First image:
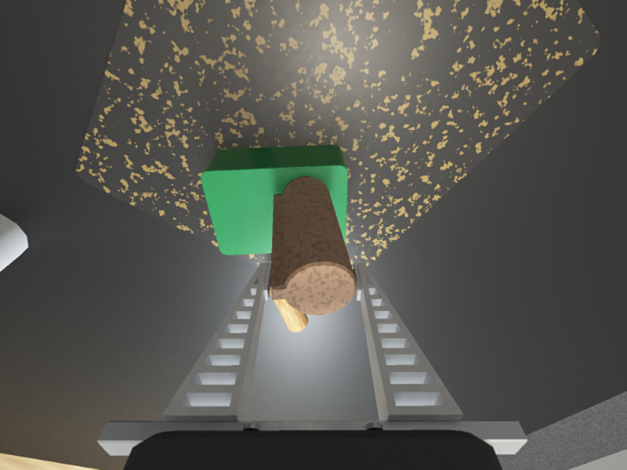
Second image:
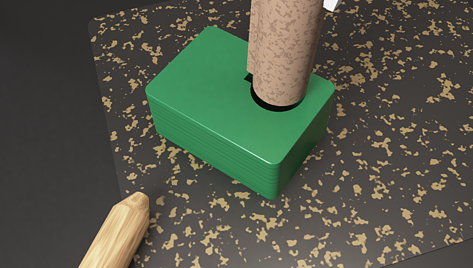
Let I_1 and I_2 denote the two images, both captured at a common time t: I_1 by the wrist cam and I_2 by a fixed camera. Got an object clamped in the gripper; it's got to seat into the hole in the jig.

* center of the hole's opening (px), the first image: (306, 198)
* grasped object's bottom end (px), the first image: (306, 198)
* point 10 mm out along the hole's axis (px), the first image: (306, 205)
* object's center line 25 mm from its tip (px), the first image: (308, 215)
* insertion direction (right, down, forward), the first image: [-0.03, -0.57, 0.82]
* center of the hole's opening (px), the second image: (278, 89)
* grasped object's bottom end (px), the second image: (279, 84)
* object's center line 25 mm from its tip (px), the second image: (283, 59)
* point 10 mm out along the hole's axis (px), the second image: (278, 79)
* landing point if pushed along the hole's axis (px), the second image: (279, 87)
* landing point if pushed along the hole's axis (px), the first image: (305, 196)
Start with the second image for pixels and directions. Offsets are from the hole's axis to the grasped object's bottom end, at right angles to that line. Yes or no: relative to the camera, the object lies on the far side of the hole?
Yes
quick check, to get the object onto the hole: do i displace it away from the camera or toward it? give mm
toward the camera, 1.7 mm
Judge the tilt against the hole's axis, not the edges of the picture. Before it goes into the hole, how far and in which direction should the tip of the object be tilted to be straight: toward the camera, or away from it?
2° toward the camera
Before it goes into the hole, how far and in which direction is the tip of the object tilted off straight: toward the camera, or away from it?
2° away from the camera
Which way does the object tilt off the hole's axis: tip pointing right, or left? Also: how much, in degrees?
3° left
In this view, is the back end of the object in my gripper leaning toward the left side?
No
